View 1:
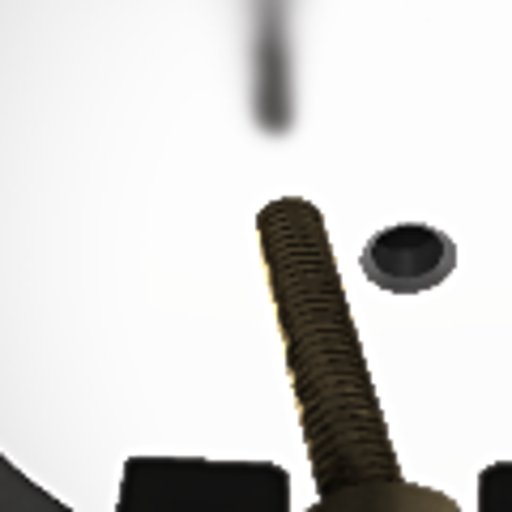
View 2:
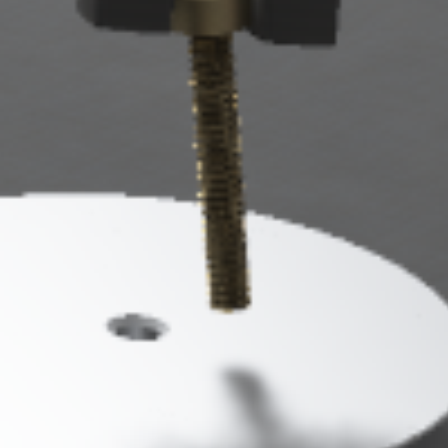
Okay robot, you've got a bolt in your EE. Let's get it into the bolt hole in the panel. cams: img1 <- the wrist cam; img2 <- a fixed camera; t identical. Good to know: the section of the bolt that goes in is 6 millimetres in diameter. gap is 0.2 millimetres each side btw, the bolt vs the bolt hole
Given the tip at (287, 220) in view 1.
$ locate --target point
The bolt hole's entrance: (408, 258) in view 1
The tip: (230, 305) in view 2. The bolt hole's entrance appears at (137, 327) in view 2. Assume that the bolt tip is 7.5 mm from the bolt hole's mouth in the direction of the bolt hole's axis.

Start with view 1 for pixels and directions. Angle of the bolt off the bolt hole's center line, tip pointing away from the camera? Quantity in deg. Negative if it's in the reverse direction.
-3.6

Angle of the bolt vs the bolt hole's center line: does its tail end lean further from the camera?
yes

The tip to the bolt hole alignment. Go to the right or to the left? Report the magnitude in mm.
right, 9.8 mm

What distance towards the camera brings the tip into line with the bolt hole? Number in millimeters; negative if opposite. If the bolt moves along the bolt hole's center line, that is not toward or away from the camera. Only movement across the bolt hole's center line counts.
-10.3

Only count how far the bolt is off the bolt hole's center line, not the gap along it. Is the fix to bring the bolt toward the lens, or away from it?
Away from the lens, 10.3 mm.

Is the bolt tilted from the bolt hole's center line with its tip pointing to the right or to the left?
left

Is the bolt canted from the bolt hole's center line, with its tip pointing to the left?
yes
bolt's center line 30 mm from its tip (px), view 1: (351, 453)
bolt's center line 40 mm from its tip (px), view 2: (208, 12)
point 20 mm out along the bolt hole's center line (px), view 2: (145, 189)
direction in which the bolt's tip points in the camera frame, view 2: [0.03, 0.88, 0.48]
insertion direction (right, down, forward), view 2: [-0.10, 0.86, 0.49]
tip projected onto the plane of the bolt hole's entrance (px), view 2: (226, 356)
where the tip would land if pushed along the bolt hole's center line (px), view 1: (286, 176)

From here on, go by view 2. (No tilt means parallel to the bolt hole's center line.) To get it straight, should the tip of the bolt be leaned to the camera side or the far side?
Lean it 1.8° to the far side.

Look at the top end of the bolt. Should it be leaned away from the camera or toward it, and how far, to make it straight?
Toward the camera, 1.8 degrees
